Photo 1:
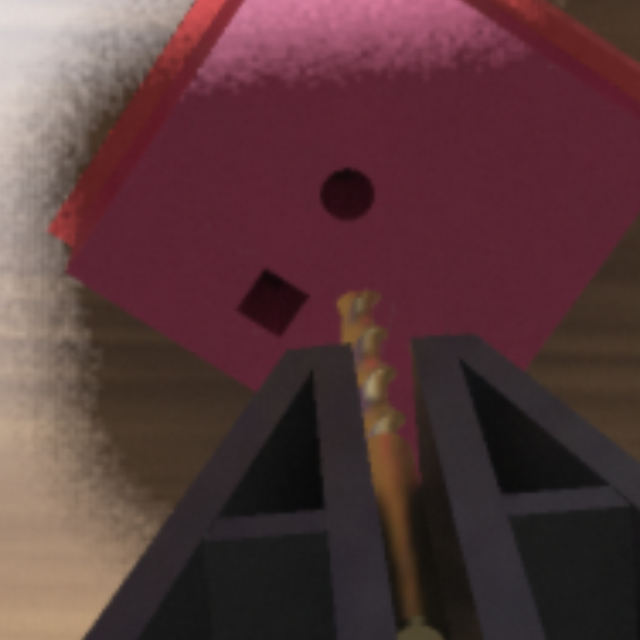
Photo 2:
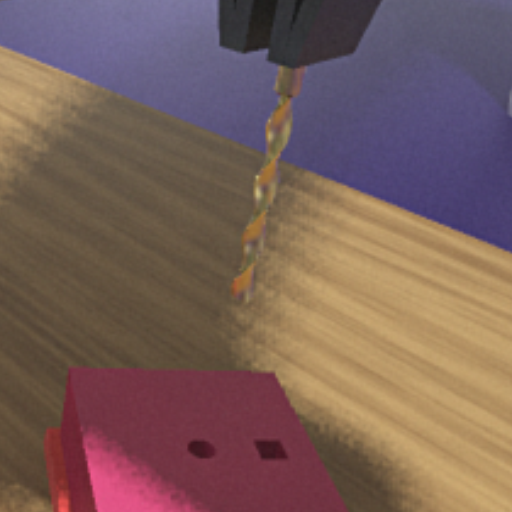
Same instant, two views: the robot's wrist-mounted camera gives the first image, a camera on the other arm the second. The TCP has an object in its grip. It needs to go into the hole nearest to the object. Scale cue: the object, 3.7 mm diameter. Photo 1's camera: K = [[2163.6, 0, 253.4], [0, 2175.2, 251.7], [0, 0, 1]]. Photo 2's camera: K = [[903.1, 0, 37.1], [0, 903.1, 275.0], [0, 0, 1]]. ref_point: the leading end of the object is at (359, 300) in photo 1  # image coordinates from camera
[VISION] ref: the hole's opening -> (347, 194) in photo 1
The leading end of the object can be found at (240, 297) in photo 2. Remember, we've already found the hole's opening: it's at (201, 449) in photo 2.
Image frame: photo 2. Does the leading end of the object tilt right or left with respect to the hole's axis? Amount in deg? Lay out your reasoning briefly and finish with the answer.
Leading end at (240, 297)
30 mm back along its center line: (280, 120)
If it were straight, that would be at (280, 120)
The difference has a component of 0.3 px left
At about 7.05 px/mm, that's 0.3 / 7.05 = 0.0 mm
Its back end leans asin(0.0 / 30) = 0° that way
=> 0°
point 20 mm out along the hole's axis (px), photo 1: (358, 254)
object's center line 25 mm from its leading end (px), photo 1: (377, 408)
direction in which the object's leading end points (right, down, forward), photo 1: [-0.01, -0.28, 0.96]
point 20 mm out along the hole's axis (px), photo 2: (222, 357)
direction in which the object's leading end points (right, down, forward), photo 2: [-0.09, 0.87, 0.49]
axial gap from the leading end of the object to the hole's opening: 32.0 mm
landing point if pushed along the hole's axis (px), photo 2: (204, 450)
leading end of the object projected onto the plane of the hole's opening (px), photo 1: (342, 197)
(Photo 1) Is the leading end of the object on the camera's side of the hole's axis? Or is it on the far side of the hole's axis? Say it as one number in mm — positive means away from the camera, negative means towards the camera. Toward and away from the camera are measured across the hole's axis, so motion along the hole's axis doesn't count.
0.2
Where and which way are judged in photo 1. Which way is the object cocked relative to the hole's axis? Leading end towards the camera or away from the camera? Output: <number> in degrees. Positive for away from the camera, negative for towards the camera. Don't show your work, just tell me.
0
